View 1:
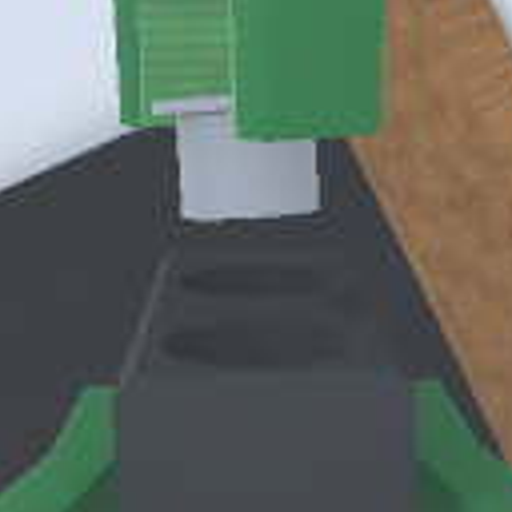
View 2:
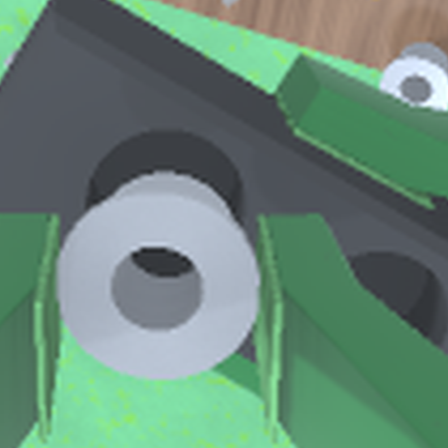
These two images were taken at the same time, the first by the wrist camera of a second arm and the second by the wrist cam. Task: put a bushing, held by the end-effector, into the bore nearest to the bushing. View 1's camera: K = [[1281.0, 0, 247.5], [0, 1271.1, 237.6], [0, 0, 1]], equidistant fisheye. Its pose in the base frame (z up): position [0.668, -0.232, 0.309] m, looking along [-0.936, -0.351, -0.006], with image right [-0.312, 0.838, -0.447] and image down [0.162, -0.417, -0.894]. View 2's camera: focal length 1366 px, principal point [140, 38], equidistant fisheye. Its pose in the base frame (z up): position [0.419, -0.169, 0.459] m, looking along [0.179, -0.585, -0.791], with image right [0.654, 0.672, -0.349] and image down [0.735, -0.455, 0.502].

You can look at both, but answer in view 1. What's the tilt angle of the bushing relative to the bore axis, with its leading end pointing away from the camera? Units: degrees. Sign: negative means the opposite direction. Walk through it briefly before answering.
If it were straight, the bushing would be seen about 82° from end-on
It's seen about 86° from end-on
Its rear end leans 86 - 82 = 4° further from the camera, so its leading end points nearer to the camera
Answer: -4

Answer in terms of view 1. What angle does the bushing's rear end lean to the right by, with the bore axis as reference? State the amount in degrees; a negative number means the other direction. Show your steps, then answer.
Leading end at [251, 212]
10 mm back along its center line: [246, 148]
If it were straight, that would be at [249, 149]
The difference has a component of 2.8 px to the left
At about 6.46 px/mm, that's 2.8 / 6.46 = 0.4 mm
Its rear end leans asin(0.4 / 10) = 2° that way, so its leading end points to the right
Answer: -2
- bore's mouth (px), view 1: [258, 280]
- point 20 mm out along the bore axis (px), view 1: [256, 154]
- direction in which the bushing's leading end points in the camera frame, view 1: [0.07, 0.99, 0.10]
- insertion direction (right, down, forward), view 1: [0.02, 0.99, 0.16]
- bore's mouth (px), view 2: [165, 205]
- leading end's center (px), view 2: [166, 238]
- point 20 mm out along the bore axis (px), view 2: [166, 255]
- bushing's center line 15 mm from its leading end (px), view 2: [159, 279]
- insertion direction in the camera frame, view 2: [0.01, -0.24, 0.97]
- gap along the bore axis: 11.0 mm
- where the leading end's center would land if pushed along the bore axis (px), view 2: [166, 212]
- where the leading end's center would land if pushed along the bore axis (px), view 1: [252, 281]

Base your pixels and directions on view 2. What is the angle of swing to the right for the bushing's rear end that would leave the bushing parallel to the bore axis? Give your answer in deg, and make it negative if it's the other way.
5
